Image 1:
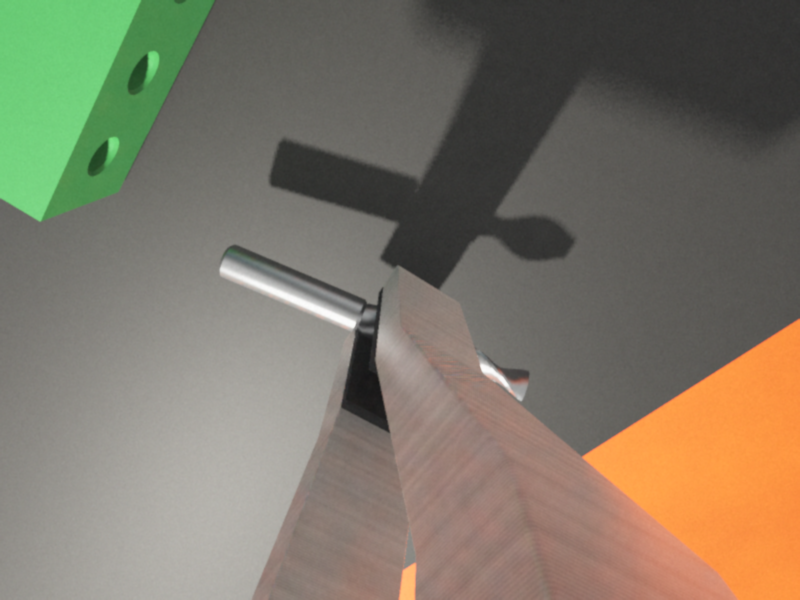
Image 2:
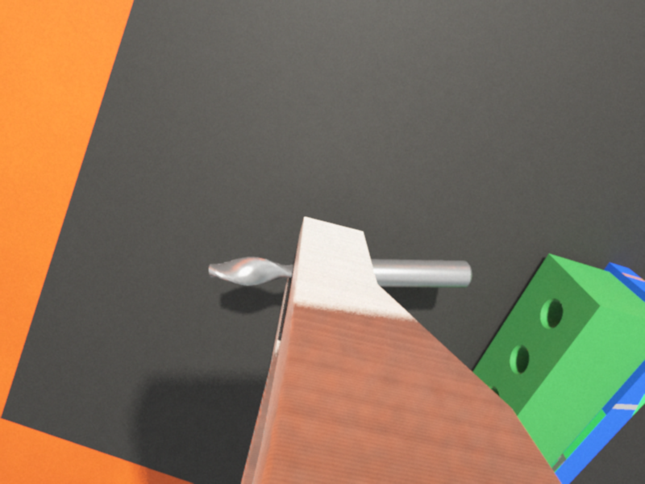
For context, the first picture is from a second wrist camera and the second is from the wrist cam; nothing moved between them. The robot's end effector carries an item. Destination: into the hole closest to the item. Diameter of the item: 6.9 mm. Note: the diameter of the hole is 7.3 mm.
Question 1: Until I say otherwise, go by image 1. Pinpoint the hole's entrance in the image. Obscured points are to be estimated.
(103, 156)
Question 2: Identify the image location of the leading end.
(225, 259)
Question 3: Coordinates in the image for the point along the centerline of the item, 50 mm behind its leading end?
(461, 358)
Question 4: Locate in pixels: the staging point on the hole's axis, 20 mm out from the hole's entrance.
(202, 220)
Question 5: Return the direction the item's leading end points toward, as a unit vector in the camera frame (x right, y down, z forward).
[-0.92, -0.39, -0.04]
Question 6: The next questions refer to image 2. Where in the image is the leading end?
(466, 274)
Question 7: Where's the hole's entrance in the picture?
(551, 313)
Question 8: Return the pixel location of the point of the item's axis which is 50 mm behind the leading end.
(269, 271)
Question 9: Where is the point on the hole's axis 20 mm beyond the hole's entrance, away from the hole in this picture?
(484, 294)
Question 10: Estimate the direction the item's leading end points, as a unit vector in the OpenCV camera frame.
[0.99, 0.02, 0.11]
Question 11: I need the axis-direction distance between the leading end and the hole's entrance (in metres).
0.027 m
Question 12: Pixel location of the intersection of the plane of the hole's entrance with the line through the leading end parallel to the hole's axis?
(559, 301)
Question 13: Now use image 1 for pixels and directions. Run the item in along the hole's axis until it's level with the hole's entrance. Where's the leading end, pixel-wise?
(94, 176)
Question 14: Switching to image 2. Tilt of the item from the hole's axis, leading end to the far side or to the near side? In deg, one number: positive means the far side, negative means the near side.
-1
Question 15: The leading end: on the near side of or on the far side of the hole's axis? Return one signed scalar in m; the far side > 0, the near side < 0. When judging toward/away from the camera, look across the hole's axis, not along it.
-0.002
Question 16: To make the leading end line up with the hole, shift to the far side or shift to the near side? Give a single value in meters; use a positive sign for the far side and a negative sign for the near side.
+0.002
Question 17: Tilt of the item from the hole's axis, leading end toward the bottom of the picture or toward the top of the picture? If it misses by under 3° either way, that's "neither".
Up
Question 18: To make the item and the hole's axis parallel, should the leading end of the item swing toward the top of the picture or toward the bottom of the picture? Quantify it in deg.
Down, 14°
